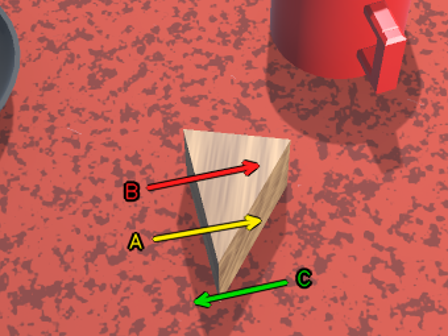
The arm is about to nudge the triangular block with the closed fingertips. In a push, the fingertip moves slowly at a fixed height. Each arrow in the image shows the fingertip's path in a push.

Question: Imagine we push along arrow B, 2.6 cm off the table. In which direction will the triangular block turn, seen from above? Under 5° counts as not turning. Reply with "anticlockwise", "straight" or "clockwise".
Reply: clockwise
